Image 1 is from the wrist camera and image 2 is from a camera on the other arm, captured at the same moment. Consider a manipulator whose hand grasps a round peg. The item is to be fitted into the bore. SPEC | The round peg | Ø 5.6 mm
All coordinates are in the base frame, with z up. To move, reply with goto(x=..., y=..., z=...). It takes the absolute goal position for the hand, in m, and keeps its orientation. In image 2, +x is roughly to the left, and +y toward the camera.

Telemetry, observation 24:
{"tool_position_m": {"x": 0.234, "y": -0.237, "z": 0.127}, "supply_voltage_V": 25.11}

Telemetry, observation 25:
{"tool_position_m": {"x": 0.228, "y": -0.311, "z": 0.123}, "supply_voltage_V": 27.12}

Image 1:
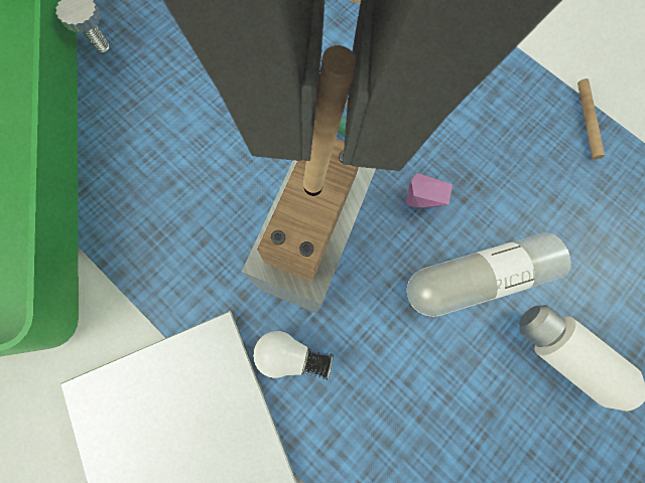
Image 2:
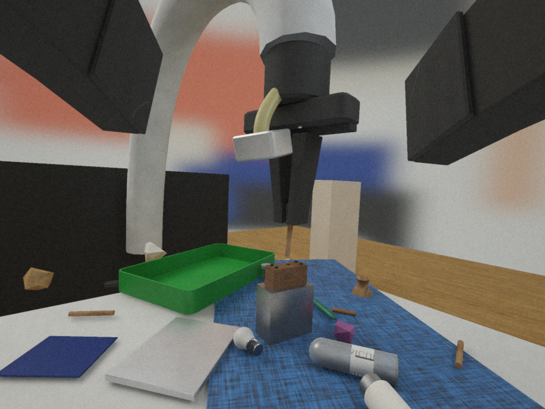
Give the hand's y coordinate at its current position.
-0.311
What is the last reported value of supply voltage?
27.12 V
